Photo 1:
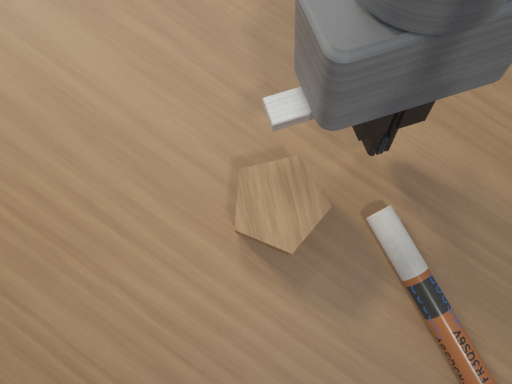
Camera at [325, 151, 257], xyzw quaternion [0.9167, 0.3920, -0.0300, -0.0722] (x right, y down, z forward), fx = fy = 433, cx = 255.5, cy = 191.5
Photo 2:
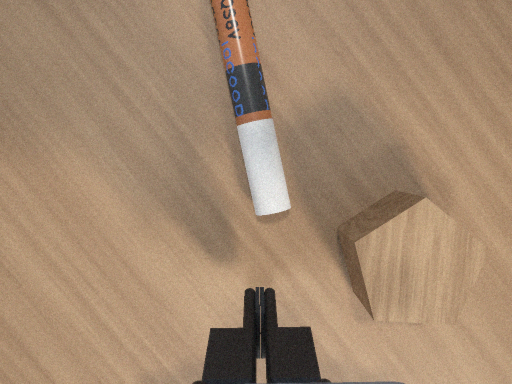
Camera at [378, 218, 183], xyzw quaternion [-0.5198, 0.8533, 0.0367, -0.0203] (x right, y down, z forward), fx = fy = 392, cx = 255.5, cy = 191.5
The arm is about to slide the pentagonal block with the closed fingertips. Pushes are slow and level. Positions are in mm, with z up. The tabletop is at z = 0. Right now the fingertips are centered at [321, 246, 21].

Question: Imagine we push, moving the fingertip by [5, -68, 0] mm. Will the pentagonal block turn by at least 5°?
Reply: Yes.

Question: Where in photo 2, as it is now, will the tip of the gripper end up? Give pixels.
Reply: [400, 226]

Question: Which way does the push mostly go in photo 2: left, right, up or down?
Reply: right
